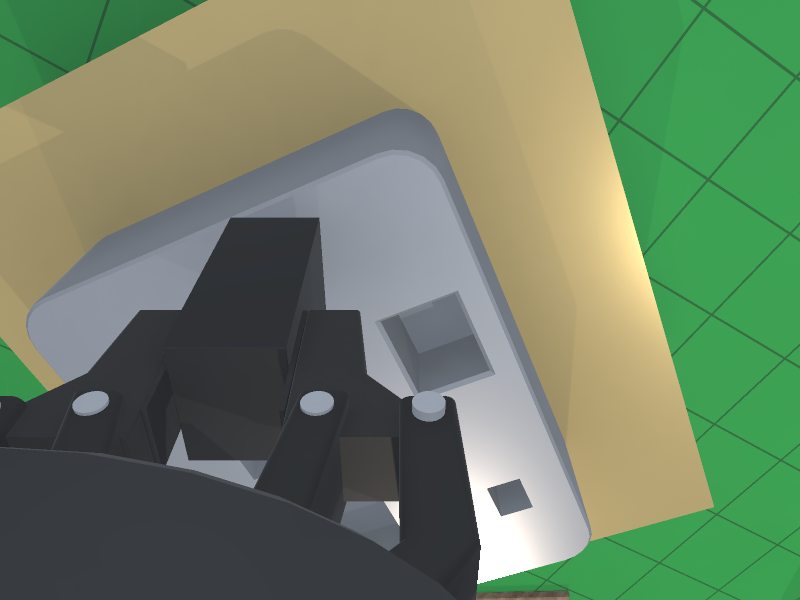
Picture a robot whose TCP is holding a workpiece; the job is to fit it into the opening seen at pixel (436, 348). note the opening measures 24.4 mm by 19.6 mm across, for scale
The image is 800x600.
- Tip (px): (280, 266)
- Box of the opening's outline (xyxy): [380, 295, 490, 397]
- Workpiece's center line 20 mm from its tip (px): (264, 315)
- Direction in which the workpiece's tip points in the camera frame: [0.00, -0.53, 0.85]
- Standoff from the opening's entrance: 7.5 mm
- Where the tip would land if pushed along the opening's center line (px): (286, 251)
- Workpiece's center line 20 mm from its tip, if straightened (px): (262, 311)

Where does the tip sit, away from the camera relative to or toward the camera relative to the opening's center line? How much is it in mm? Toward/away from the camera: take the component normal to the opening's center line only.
21.2 mm toward

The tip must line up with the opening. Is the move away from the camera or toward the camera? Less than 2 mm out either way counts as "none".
Away

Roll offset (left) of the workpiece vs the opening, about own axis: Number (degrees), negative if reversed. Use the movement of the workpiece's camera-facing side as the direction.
-24

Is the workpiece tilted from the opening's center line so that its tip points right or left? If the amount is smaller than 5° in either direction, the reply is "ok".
ok

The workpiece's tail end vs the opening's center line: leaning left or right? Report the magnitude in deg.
1° right

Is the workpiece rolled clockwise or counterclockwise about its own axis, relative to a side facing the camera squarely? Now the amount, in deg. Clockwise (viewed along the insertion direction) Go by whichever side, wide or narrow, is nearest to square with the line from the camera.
21° counterclockwise

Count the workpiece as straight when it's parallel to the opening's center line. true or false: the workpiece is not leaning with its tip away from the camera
true

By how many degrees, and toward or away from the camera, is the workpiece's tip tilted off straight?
2 degrees, toward the camera.
